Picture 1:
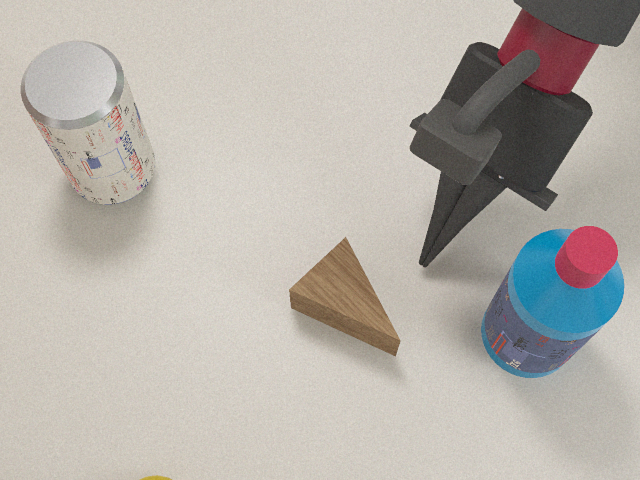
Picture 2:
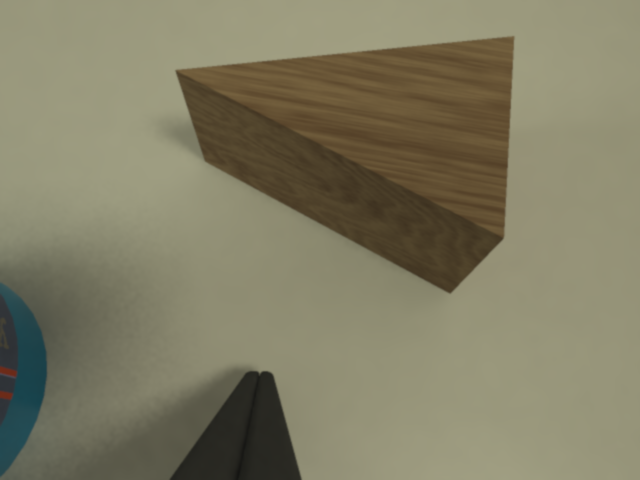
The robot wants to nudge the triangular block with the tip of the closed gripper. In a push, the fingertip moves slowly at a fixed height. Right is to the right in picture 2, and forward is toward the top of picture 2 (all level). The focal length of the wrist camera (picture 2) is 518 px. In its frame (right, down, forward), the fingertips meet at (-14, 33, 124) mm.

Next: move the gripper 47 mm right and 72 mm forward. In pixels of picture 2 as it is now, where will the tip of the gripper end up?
(432, 126)

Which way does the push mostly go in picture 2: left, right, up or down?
up

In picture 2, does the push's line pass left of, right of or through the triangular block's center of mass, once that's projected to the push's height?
Right of it

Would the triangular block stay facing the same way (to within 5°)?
No.

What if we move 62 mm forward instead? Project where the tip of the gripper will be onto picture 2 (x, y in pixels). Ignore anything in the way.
(269, 155)

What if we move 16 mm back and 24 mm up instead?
(246, 449)
